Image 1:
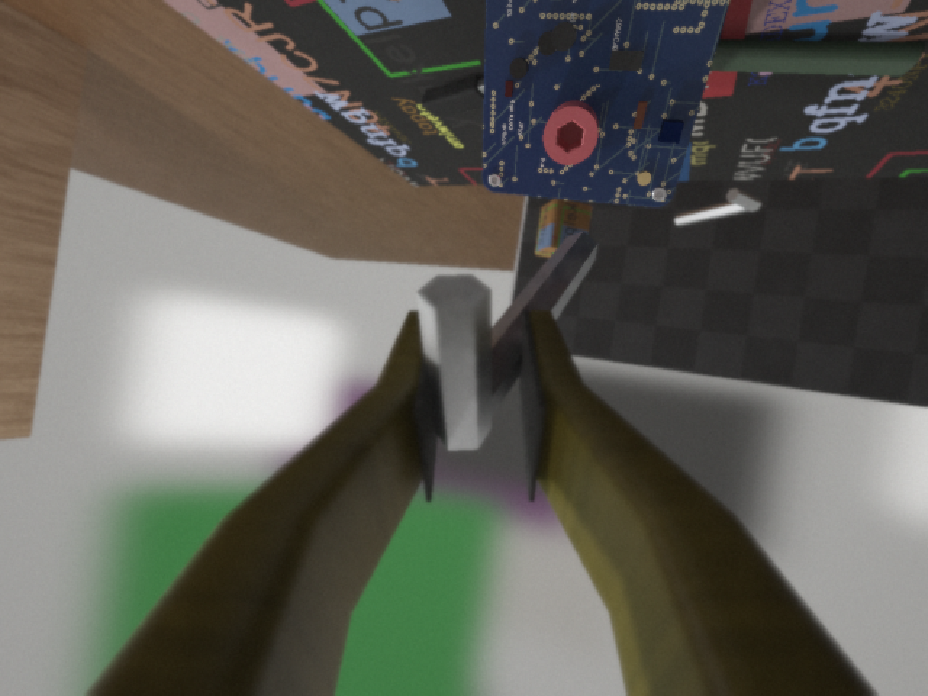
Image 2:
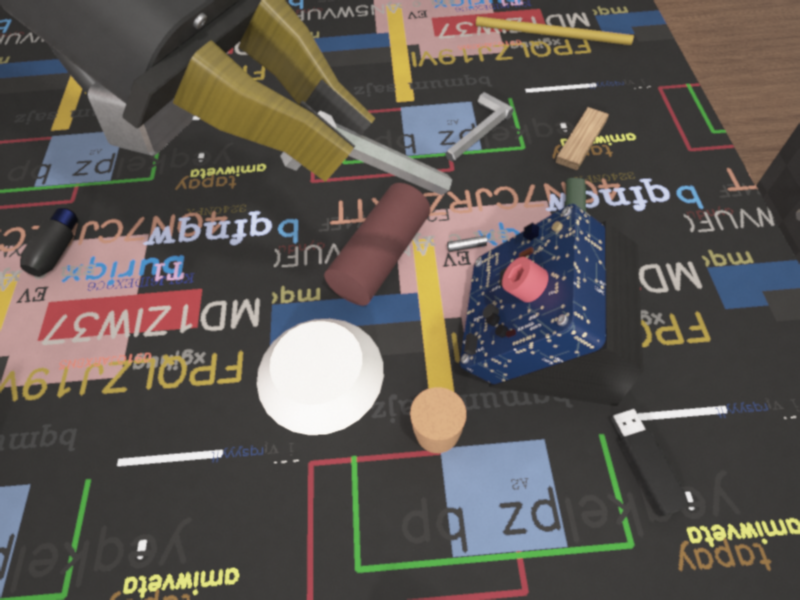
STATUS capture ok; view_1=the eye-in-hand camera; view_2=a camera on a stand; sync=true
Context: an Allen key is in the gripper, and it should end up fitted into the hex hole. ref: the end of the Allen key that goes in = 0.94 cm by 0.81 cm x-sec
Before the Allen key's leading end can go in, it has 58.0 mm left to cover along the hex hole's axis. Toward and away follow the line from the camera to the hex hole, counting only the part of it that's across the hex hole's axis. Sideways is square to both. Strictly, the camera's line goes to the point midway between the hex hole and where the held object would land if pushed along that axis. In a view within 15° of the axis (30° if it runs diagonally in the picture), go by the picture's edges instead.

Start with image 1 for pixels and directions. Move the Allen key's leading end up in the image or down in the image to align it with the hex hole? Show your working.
Tip at (581, 247), hex hole at (570, 136)
Gap along the axis ≈ 58.0 mm
Pushed straight in, it lands at (588, 181)
Its miss has a component of 43.5 px down in the image
Scale that way ≈ 3.05 px/mm
Offset = 43.5 / 3.05 = 14.3 mm
So: up
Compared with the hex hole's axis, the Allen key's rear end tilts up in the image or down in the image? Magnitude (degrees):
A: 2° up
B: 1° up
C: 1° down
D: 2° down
D
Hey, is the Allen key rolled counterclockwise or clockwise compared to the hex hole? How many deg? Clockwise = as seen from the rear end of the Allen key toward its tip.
1° counterclockwise
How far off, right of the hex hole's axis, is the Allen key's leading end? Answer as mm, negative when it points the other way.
8.2
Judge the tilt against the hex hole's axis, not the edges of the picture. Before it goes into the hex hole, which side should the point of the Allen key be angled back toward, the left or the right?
It should be angled back toward the left.
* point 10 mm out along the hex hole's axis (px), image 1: (568, 143)
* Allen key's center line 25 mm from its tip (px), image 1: (546, 294)
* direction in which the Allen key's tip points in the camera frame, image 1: [0.46, -0.57, 0.68]
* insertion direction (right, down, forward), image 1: [0.22, -0.59, 0.77]
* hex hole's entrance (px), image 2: (516, 273)
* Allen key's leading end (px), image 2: (445, 185)
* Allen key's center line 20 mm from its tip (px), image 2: (409, 169)
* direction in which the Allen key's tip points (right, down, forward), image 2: [0.79, 0.22, 0.57]
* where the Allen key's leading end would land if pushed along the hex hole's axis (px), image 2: (538, 248)
